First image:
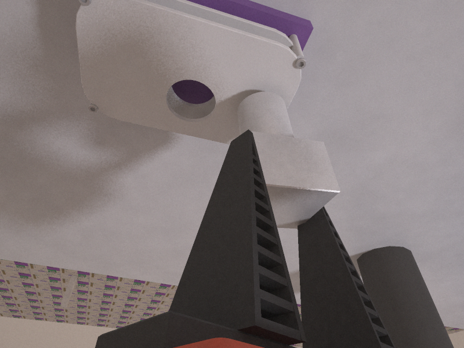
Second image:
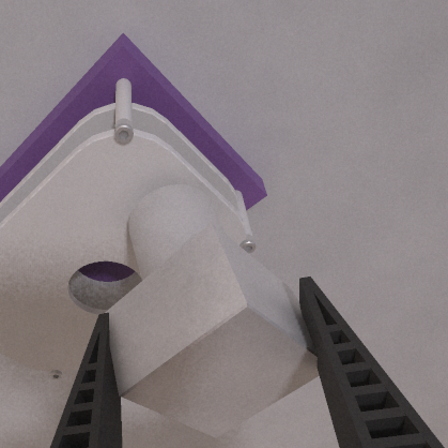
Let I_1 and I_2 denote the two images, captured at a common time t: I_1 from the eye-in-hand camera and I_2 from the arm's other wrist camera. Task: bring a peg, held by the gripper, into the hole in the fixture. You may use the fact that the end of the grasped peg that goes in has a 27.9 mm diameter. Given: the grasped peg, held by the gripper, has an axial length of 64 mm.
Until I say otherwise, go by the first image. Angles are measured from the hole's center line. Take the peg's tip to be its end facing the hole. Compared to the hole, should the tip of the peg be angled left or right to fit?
Right.

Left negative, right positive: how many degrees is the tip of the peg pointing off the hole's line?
-5°

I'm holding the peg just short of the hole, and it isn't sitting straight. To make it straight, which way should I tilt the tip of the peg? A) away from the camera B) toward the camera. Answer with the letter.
A

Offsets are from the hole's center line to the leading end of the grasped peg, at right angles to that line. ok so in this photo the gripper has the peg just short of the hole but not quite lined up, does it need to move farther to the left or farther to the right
farther to the left

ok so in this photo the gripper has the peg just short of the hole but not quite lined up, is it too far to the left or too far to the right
too far to the right

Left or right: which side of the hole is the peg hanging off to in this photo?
right

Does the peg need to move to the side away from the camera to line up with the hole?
No
